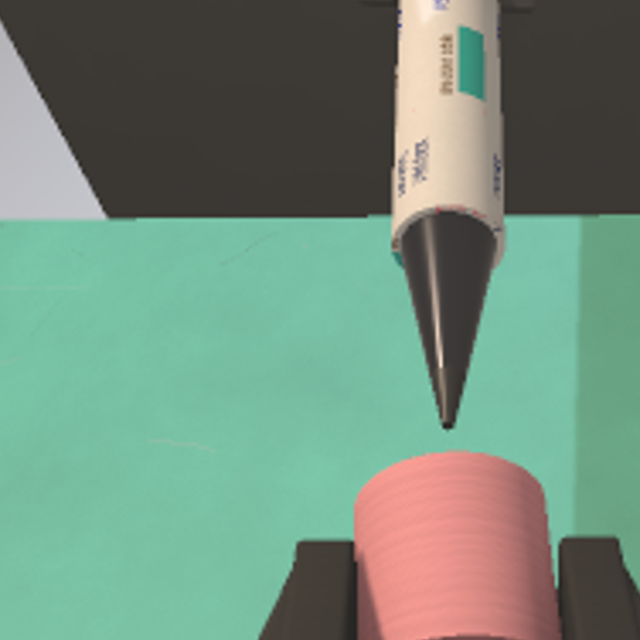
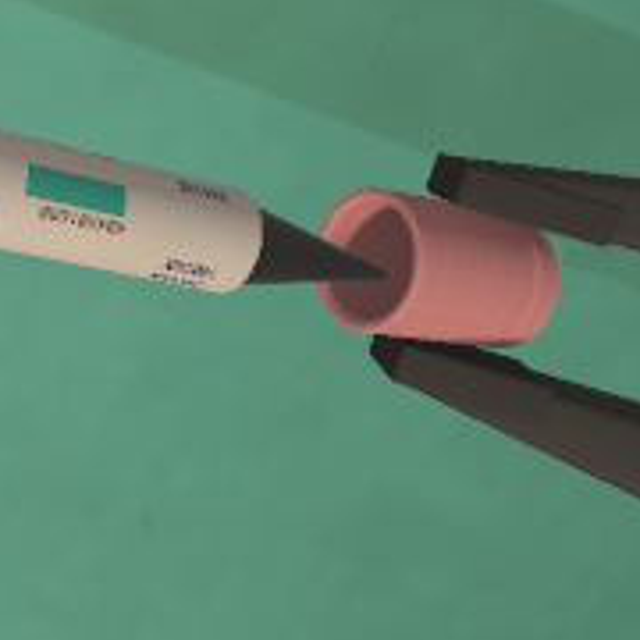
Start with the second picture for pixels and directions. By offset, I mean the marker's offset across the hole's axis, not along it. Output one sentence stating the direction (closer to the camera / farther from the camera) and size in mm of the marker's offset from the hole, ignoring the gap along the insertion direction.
The marker is 11.1 mm closer to the camera.
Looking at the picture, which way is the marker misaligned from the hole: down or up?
Down
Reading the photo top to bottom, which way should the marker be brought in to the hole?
Toward the top
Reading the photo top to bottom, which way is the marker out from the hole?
Toward the bottom
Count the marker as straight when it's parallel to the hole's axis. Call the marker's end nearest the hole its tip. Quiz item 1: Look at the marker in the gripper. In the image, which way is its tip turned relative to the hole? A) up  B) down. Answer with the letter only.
B
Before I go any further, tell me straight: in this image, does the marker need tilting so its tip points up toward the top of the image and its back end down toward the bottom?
Yes
